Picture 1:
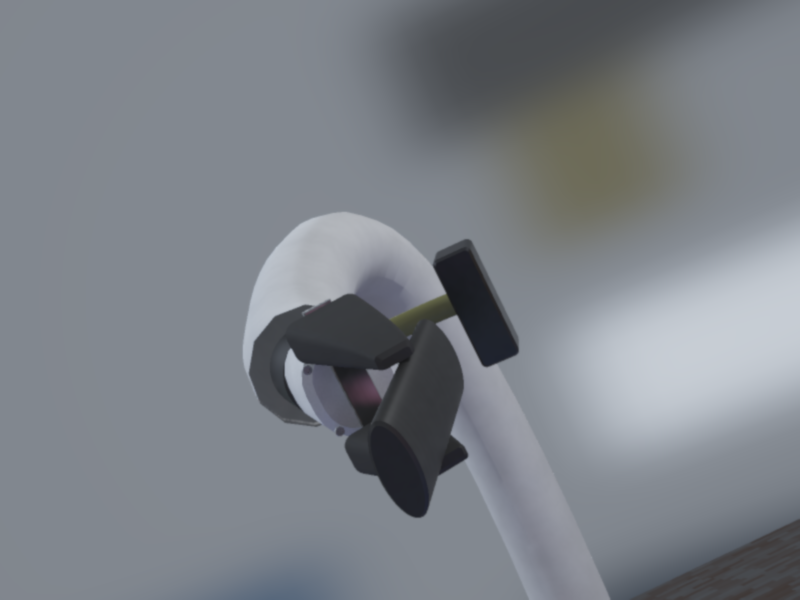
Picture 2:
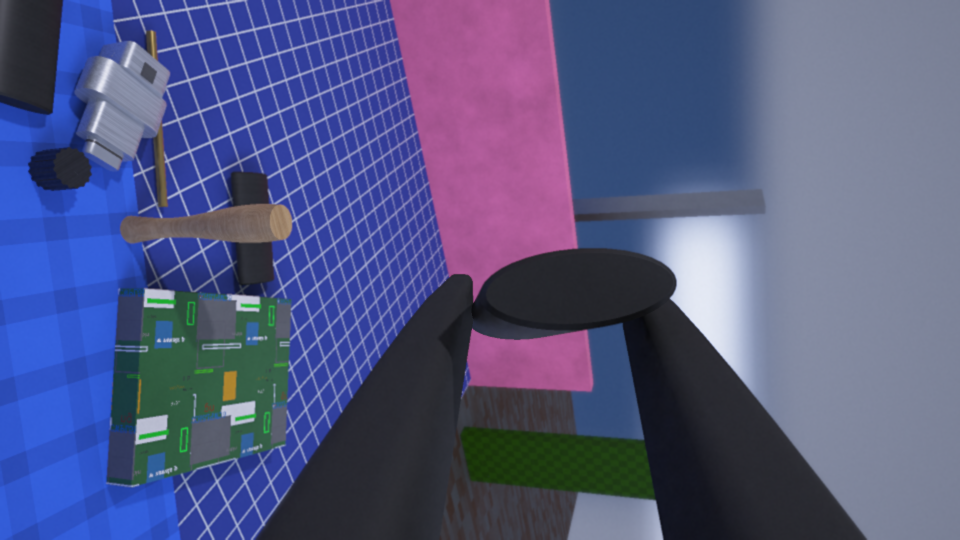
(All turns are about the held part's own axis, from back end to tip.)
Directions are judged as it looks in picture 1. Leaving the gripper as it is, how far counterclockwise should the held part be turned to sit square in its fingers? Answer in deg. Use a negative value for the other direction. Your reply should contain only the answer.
7
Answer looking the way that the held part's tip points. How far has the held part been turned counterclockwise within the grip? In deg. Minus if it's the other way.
7
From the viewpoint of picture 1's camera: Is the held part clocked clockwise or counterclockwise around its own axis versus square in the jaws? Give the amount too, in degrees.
7 deg clockwise
